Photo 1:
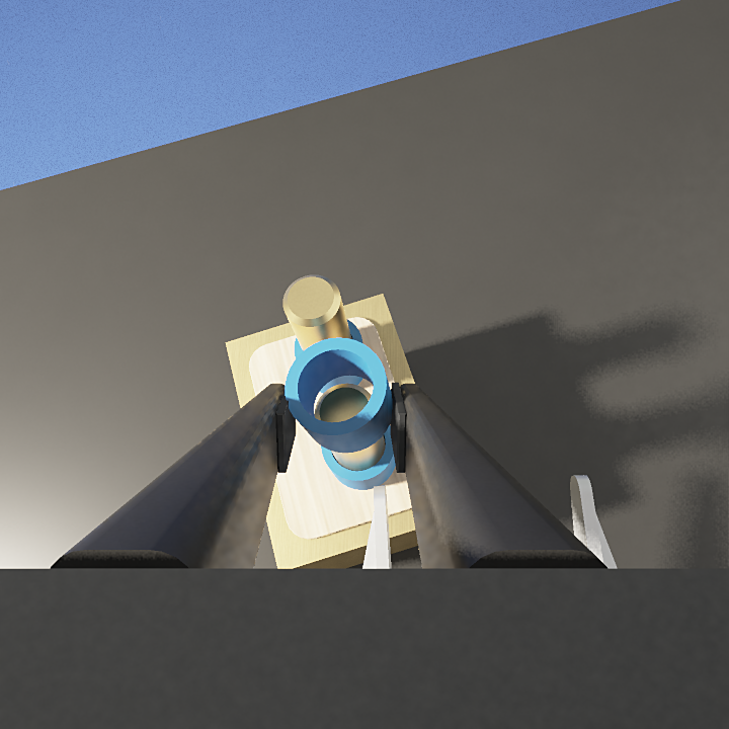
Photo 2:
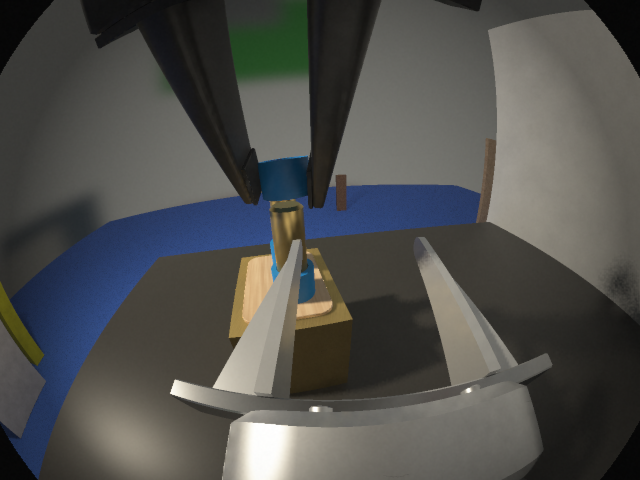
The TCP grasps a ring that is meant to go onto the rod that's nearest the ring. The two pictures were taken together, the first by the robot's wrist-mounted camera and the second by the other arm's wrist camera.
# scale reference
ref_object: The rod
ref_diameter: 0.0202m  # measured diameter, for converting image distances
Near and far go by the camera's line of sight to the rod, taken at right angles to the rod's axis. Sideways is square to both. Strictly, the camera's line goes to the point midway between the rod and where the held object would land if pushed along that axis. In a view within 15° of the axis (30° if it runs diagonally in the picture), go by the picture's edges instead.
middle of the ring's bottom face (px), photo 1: (347,407)
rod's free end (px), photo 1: (344,411)
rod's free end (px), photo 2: (285,204)
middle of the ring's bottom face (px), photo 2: (287,194)
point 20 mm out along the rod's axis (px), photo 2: (283,170)
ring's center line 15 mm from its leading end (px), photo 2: (283,169)
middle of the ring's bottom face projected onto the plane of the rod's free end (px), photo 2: (288,204)
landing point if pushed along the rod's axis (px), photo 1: (349,413)
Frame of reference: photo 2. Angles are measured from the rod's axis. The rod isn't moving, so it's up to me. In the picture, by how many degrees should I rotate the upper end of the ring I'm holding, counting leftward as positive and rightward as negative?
-2.9°
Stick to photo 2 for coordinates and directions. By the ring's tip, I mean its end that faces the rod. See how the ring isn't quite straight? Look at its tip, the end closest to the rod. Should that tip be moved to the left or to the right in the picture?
Left
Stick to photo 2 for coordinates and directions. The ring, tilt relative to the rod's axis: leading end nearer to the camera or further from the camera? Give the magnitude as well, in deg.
0.6° nearer
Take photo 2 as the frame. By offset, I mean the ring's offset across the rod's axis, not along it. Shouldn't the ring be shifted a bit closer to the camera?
No
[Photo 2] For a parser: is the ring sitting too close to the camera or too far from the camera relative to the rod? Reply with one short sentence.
It is too close to the camera.
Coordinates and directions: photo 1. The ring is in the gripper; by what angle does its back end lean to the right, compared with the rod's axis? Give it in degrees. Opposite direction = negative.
-2.8
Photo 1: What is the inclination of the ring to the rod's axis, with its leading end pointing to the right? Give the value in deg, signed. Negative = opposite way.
2.8
